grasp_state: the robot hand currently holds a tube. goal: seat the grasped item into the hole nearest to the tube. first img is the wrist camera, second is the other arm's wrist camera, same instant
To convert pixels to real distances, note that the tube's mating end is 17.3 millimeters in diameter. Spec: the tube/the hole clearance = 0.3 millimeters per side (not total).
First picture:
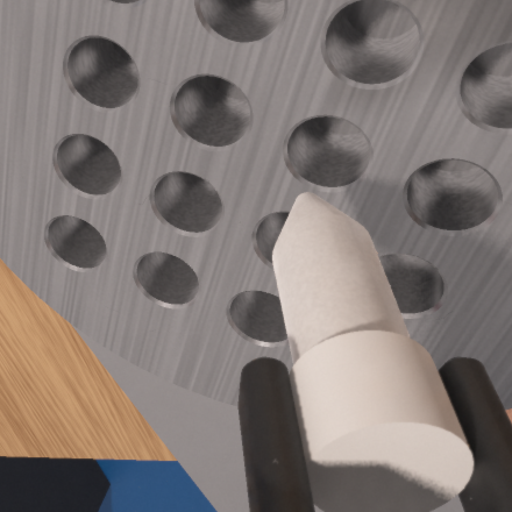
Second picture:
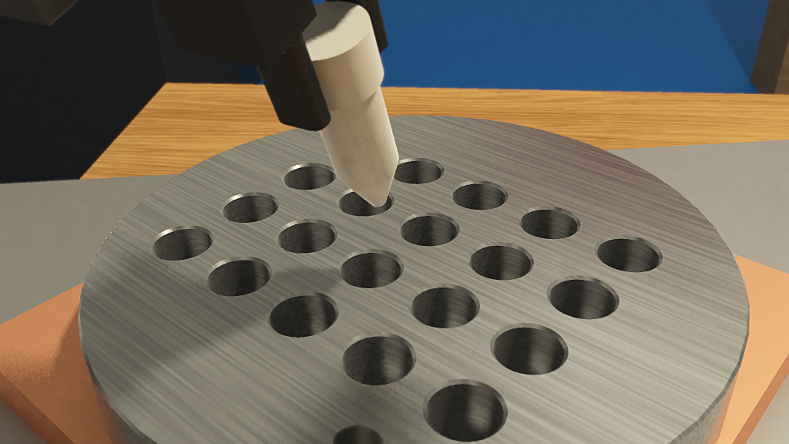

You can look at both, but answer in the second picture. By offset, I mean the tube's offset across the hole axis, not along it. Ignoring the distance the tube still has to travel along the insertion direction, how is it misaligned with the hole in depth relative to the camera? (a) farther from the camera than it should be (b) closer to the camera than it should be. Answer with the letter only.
b
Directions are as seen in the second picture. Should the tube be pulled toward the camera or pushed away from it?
pushed
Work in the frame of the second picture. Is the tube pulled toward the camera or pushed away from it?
pulled
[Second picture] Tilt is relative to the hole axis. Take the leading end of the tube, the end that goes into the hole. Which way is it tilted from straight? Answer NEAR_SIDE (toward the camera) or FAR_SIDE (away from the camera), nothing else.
FAR_SIDE
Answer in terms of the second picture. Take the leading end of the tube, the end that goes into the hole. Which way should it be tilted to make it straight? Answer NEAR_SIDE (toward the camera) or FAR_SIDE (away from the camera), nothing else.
NEAR_SIDE
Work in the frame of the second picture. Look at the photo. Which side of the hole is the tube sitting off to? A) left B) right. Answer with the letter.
B
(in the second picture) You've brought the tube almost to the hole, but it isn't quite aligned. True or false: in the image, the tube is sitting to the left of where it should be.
False
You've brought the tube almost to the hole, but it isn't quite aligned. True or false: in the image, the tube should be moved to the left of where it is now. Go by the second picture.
True
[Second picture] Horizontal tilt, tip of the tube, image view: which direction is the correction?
Left
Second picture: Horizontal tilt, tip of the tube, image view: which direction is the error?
Right
